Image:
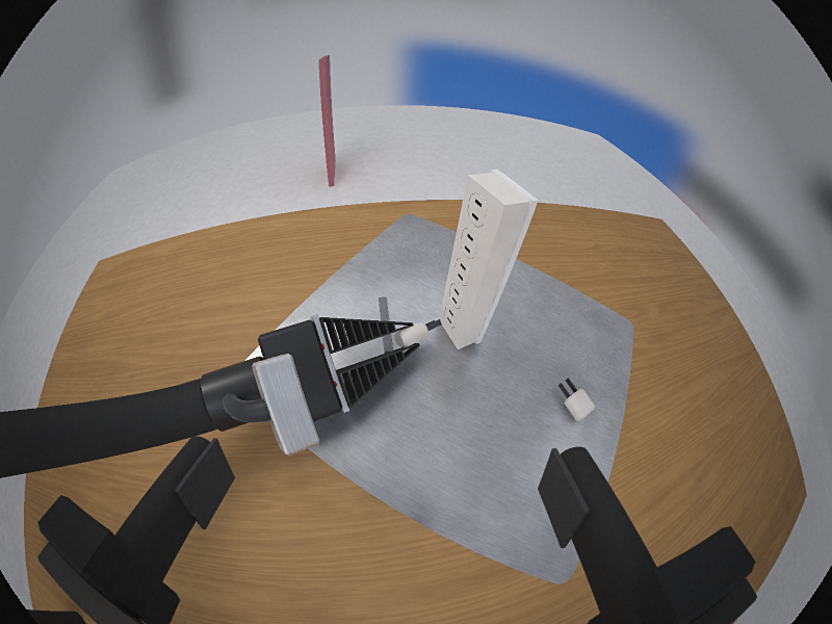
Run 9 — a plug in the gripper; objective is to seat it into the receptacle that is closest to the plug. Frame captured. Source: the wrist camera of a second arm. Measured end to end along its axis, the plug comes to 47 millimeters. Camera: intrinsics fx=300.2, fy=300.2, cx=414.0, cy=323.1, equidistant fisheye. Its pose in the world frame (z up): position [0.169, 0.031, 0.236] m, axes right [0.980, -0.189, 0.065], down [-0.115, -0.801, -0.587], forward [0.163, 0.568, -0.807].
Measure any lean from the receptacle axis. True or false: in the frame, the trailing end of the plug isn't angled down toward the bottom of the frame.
False
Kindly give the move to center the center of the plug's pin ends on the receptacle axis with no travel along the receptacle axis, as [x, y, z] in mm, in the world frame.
[0.0, 0.0, 2.1]
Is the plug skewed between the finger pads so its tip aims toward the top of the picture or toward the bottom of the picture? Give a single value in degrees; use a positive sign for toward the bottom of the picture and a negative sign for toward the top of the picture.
-6
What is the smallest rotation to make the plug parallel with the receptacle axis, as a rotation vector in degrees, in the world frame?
[0, 0, -5]
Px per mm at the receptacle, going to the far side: 0.4
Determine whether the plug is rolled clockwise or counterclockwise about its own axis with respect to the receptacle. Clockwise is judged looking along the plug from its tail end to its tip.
Clockwise
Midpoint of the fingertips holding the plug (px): [413, 334]
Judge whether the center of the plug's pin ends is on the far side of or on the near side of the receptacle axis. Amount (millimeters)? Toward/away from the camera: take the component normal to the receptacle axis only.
Hard to tell from this view: somewhere between 6.0 mm to the near side and 5.0 mm to the far side. A closer look or another angle would help.
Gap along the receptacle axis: 14.5 mm
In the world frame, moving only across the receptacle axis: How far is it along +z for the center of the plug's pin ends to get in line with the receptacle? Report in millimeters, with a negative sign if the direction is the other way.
2.1
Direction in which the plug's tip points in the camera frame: [0.85, -0.39, 0.35]
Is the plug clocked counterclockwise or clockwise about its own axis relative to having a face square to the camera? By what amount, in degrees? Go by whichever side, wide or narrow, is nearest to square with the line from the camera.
Hard to tell from this view: probably between 34° clockwise and 2° counterclockwise. I'd look again from closer, or from another side.
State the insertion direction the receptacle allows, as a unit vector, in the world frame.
[0.96, 0.26, 0.00]
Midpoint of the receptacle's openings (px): [450, 316]
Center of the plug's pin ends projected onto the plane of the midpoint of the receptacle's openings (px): [449, 317]
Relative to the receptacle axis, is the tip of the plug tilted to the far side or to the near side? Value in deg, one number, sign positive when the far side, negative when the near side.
2
